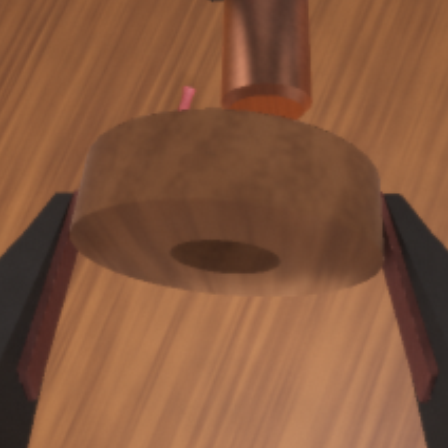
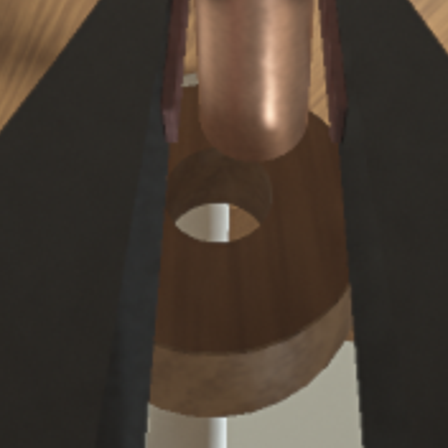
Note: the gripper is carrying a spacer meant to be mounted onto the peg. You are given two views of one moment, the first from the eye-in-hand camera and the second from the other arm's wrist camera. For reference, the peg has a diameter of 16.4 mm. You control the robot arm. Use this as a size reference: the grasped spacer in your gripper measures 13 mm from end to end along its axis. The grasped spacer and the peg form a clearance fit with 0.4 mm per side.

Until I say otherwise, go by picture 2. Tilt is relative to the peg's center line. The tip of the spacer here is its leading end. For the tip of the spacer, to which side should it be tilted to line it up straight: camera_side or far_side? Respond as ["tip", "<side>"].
["tip", "camera_side"]
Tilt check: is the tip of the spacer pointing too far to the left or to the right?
right
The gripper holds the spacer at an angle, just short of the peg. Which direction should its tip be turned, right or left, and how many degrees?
Left, 2.7 degrees
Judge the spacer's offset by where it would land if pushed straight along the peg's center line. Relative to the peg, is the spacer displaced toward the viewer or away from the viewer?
Toward the viewer
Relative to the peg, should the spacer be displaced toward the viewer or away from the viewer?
Away from the viewer
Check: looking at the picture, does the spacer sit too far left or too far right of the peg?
Too far left
